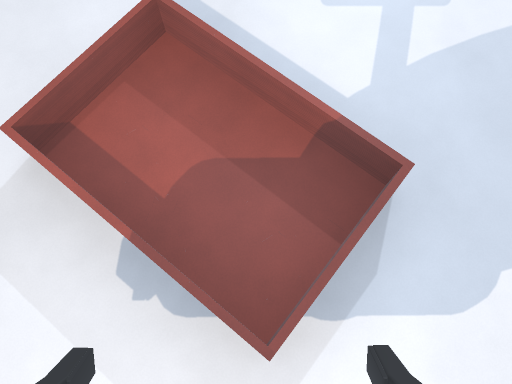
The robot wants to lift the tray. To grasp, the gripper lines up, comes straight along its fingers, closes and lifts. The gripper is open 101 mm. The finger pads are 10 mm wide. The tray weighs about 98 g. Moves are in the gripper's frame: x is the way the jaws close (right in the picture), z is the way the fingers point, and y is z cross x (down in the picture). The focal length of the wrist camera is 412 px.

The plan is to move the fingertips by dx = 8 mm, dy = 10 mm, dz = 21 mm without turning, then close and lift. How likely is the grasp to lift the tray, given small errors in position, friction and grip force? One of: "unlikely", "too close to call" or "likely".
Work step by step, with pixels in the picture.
Open fingertips: [134, 351] and [371, 348]
Their height above the table: 16 mm
Way in: clear.
The fingers overlap it by 14 mm from their tips.
They meet a corner or a slope.
That's too steep for friction to hold.
Answer: unlikely
